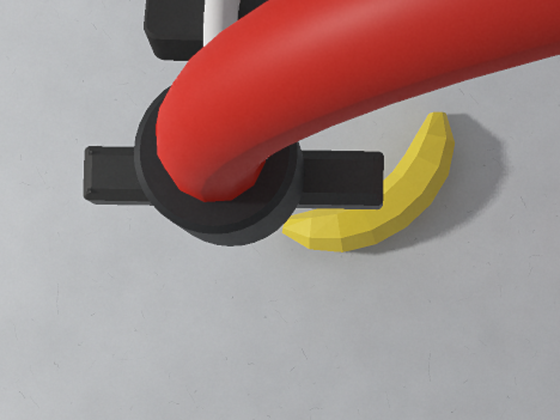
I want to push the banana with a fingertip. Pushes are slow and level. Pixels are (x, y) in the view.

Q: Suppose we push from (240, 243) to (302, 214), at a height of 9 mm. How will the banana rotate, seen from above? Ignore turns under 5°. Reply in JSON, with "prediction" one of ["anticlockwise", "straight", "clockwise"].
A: {"prediction": "straight"}
